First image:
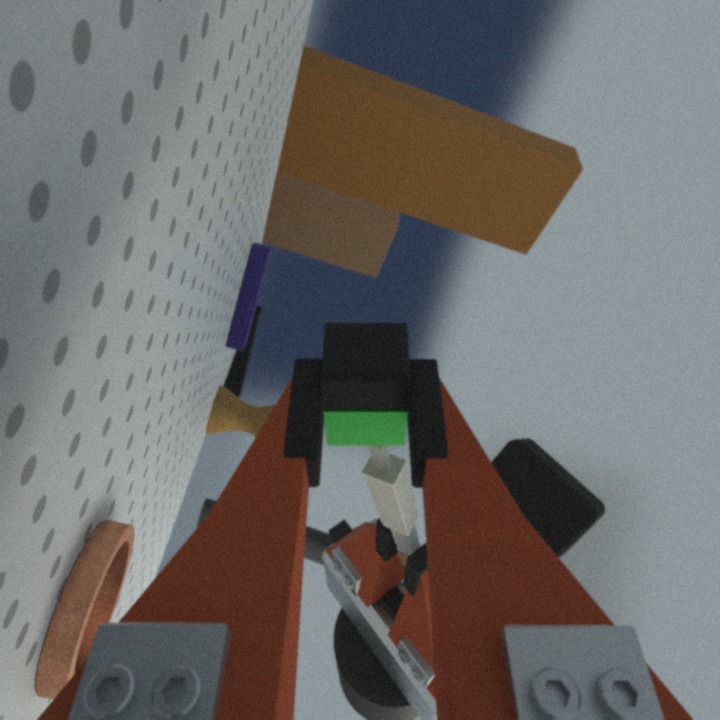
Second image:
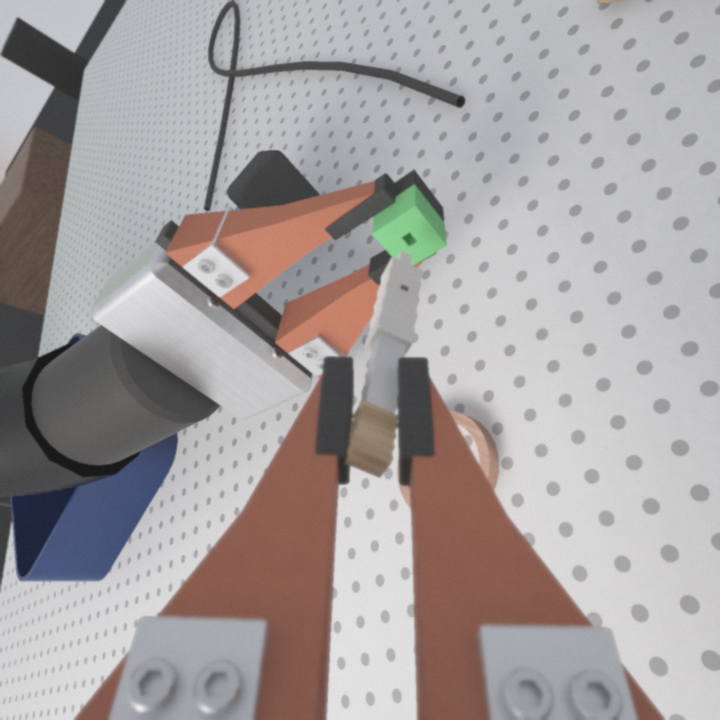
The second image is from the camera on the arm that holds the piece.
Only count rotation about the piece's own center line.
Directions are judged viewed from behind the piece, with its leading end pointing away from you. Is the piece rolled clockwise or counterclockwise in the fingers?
Clockwise

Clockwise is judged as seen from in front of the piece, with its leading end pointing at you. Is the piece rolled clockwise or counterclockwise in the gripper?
Counterclockwise

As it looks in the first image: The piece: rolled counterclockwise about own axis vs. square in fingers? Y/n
Yes

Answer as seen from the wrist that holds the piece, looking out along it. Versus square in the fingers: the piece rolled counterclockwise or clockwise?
Clockwise
